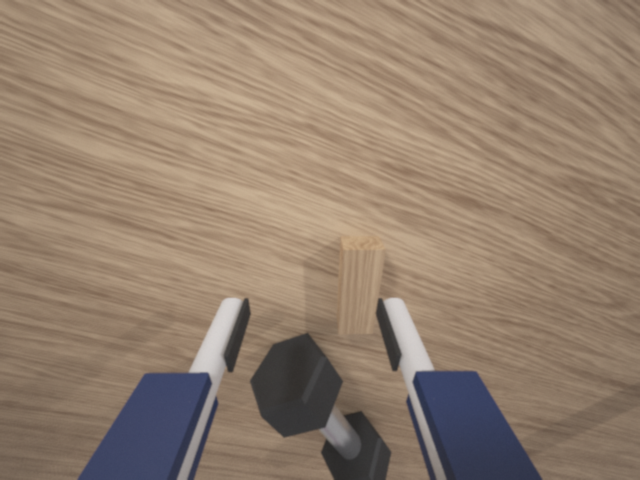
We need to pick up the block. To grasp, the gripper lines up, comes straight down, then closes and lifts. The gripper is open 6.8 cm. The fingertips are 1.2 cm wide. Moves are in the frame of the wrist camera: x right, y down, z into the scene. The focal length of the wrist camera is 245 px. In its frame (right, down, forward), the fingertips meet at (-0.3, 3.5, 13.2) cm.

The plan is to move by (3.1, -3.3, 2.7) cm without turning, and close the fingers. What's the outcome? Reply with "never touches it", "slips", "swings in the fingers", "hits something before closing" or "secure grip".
secure grip

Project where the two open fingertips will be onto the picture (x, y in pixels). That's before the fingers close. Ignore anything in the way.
(309, 242) and (413, 243)
